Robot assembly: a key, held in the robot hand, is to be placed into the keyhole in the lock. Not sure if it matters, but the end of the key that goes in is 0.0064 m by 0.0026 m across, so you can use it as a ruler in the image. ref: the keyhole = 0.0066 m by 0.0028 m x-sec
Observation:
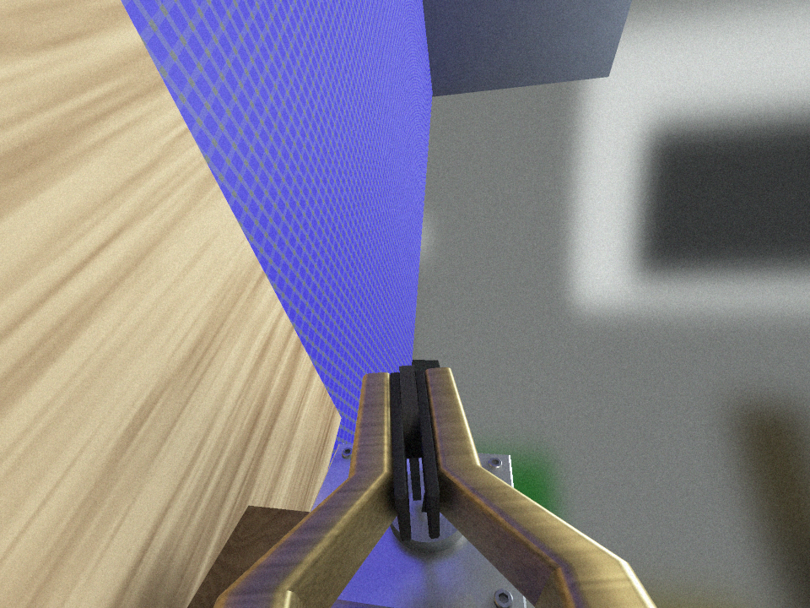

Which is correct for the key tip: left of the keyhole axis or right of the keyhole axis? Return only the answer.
Left

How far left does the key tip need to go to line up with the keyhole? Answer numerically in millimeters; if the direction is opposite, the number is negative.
-3.0

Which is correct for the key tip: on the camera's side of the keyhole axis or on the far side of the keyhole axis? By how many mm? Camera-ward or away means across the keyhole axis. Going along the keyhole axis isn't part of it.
Far side, 0.7 mm

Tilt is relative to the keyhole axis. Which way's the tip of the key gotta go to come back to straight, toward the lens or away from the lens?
Toward

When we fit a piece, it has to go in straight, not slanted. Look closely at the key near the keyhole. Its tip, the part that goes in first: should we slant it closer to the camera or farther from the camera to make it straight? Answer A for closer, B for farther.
A

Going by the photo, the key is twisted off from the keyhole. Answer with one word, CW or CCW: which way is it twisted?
CCW

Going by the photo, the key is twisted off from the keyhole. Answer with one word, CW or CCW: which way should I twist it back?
CW
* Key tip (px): (417, 497)
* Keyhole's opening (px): (427, 502)
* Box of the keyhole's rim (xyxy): [421, 492, 432, 512]
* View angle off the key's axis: 25°
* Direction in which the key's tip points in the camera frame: [0.06, 0.79, 0.61]
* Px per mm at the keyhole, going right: 3.3
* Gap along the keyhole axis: 1.9 mm
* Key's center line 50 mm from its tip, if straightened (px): (402, 358)
